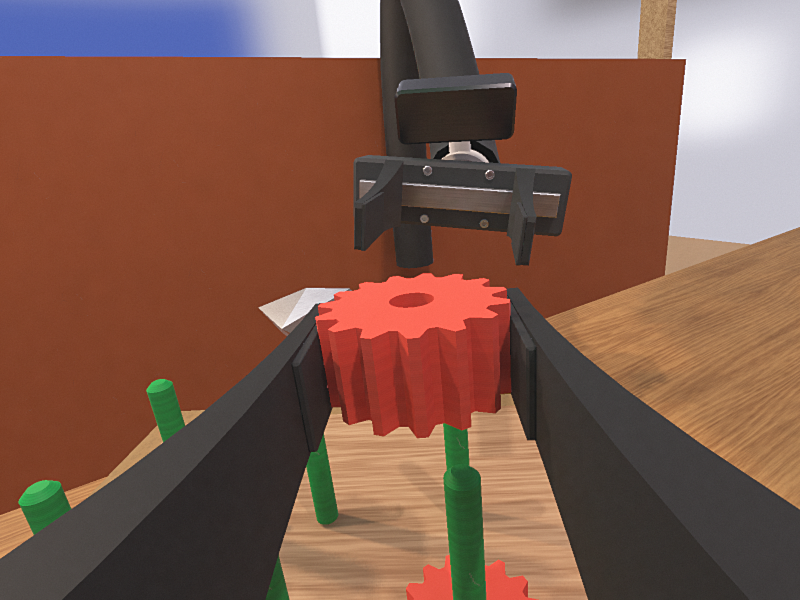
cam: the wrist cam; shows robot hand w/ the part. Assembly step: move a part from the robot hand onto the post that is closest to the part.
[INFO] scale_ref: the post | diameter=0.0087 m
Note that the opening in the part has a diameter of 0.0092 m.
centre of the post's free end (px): [461, 470]
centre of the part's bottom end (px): [419, 383]
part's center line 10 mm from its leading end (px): [415, 341]
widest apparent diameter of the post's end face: 21 px
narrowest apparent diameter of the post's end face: 15 px
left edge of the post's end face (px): [450, 471]
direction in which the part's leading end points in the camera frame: [0.10, 0.94, 0.32]
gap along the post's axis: 23.4 mm
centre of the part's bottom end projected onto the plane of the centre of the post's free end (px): [427, 471]
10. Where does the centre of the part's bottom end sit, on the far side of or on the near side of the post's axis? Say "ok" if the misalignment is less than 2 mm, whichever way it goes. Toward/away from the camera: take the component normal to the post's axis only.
ok
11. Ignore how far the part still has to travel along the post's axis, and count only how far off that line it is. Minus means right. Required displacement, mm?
-7.8 mm
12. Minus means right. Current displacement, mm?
7.8 mm
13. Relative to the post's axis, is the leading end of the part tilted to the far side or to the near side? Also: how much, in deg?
0°
